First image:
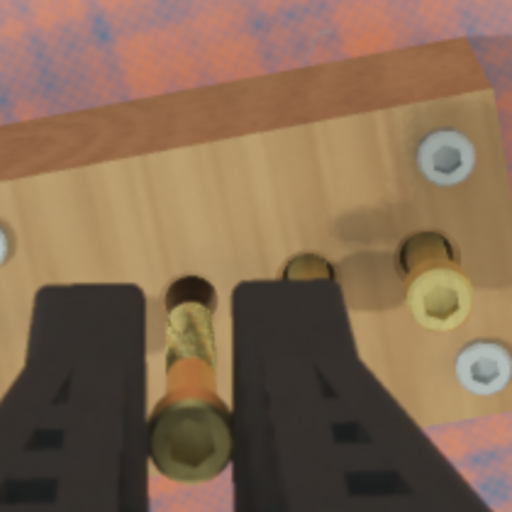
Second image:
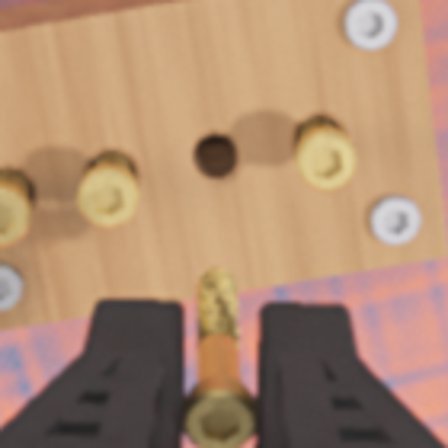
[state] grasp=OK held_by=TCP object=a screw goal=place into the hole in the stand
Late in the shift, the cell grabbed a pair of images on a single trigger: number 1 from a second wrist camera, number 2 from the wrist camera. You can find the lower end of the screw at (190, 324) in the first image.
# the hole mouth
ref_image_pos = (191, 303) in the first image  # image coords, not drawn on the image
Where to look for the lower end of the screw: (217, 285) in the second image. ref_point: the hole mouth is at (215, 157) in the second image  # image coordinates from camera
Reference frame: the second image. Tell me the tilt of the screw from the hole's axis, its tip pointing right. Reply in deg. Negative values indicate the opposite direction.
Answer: 1

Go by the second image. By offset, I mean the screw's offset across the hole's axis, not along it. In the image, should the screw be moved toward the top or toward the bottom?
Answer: Top

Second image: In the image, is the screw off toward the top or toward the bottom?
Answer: Bottom

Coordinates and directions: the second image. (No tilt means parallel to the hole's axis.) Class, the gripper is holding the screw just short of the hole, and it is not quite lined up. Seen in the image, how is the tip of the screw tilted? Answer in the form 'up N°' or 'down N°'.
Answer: up 7°

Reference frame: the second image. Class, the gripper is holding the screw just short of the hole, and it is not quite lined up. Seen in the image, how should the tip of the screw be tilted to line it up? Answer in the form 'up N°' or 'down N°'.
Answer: down 7°
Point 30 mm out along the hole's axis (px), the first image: (189, 448)
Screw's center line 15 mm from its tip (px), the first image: (190, 382)
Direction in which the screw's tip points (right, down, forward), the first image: [0.00, -0.11, 0.99]
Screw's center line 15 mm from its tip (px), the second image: (218, 353)
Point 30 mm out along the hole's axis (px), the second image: (221, 232)
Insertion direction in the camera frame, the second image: [-0.03, -0.40, 0.92]
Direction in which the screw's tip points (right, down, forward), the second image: [-0.02, -0.50, 0.86]
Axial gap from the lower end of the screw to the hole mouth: 22.4 mm
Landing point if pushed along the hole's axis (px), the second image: (213, 224)
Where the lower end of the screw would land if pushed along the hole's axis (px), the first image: (191, 230)

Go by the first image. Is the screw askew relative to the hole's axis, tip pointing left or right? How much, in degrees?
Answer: 0°

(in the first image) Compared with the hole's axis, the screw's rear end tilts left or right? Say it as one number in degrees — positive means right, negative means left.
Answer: 0
